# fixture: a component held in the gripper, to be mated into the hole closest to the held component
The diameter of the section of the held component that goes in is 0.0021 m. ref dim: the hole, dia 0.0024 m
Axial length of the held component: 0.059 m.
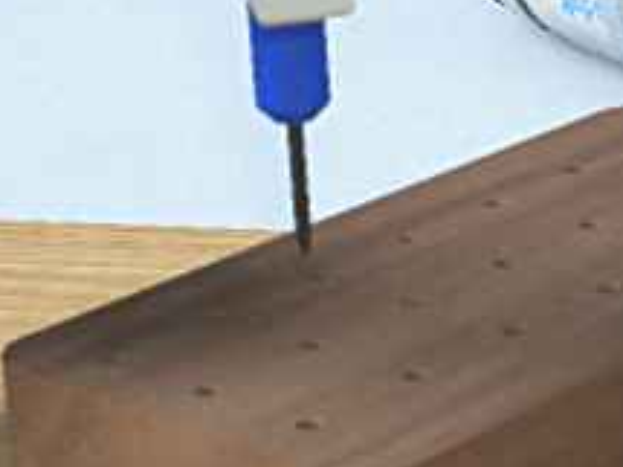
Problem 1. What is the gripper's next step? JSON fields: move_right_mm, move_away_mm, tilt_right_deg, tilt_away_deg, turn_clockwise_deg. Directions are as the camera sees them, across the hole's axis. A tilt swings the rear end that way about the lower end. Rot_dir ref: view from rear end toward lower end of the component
{"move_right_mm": 0.1, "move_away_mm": 1.8, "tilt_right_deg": -1, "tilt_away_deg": 0, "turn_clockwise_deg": 0}
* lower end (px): (305, 256)
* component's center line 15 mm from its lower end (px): (295, 135)
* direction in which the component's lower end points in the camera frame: [0.07, 0.96, 0.27]
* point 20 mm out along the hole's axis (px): (299, 186)
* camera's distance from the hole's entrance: 33.0 cm
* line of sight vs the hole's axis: 68.9°
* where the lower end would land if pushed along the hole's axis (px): (313, 350)
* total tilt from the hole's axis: 0.6°
